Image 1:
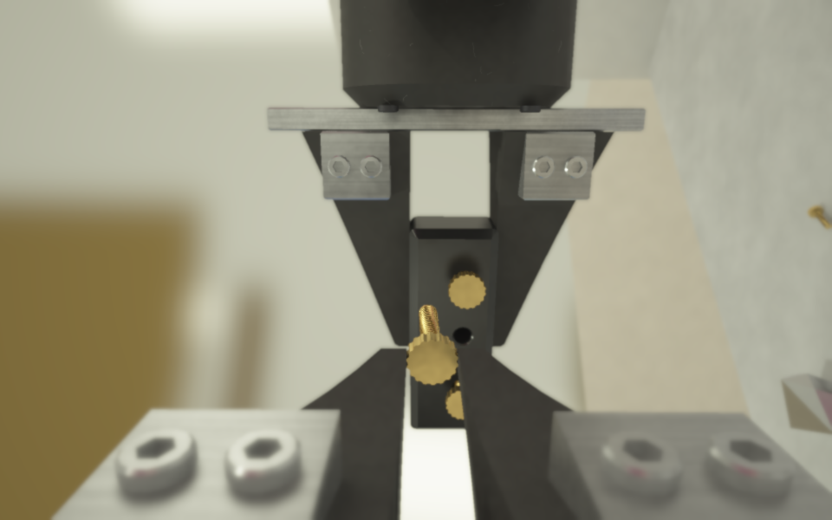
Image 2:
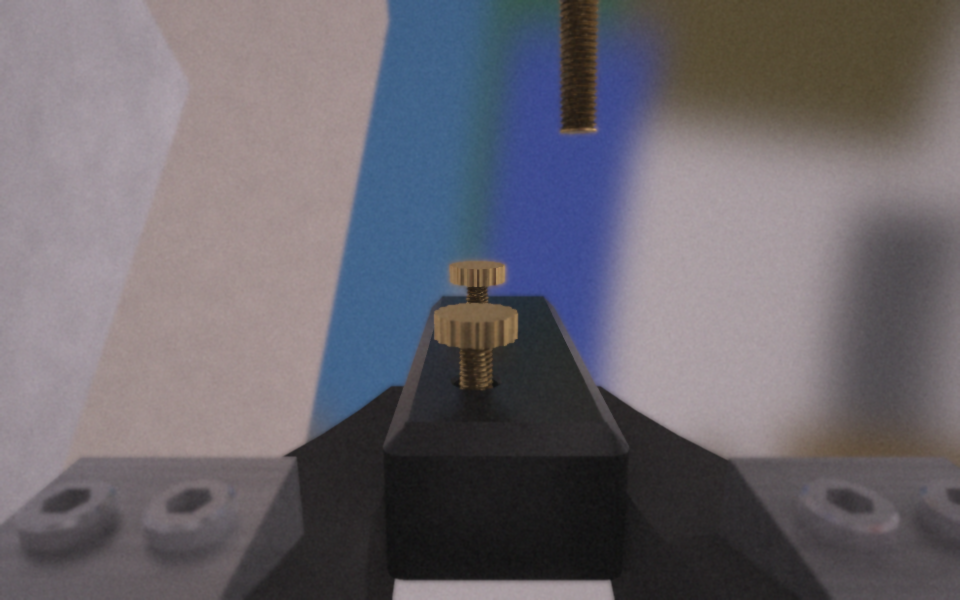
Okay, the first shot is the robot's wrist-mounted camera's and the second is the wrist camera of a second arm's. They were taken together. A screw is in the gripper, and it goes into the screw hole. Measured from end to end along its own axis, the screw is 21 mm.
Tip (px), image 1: (427, 312)
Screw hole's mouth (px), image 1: (462, 336)
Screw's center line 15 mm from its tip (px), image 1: (431, 347)
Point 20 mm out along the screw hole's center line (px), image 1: (469, 373)
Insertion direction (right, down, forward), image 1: [0.01, -0.32, 0.95]
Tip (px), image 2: (578, 132)
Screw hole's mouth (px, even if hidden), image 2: (476, 339)
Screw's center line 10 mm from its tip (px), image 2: (578, 28)
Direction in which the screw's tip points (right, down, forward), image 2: [0.02, 0.98, 0.18]
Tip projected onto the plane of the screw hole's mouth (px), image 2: (569, 390)
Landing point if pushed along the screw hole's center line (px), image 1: (426, 269)
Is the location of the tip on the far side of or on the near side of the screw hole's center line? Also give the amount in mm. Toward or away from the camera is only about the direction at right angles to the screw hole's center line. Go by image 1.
21.4 mm to the near side
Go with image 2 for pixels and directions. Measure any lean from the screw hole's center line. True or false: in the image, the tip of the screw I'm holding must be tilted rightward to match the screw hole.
False
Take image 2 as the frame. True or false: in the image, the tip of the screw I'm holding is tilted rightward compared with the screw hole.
True
